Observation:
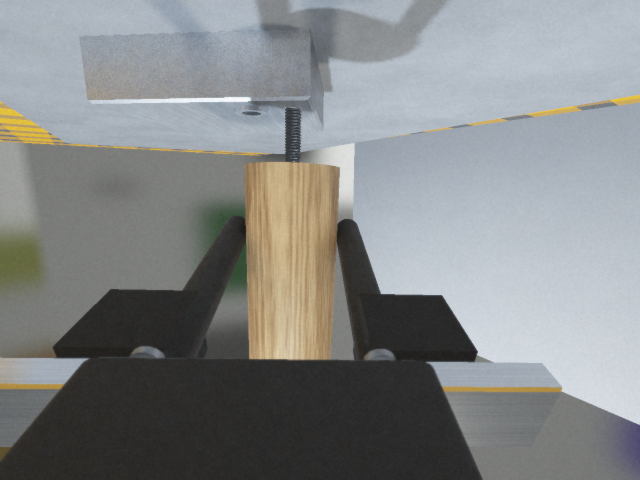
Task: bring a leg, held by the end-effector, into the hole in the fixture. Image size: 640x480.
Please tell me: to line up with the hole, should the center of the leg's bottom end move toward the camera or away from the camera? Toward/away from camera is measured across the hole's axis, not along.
away
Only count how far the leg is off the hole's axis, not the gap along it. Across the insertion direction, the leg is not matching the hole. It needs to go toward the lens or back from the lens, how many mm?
Back from the lens, 19.0 mm.
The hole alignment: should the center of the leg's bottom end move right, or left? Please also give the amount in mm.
15.4 mm left
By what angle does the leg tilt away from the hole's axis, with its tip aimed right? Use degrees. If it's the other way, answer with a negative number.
2
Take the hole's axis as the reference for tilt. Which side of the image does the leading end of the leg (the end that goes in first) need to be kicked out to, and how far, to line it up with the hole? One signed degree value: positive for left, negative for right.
2°
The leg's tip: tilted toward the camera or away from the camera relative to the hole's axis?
away
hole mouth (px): (251, 113)
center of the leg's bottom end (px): (293, 108)
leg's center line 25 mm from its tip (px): (292, 181)
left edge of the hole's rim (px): (241, 113)
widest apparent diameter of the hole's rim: 19 px
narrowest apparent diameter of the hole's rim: 4 px
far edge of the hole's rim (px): (252, 115)
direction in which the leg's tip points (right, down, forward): [0.02, -0.99, -0.15]
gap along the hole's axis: 1.7 mm
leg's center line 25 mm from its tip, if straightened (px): (294, 182)
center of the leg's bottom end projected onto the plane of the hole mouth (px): (293, 103)
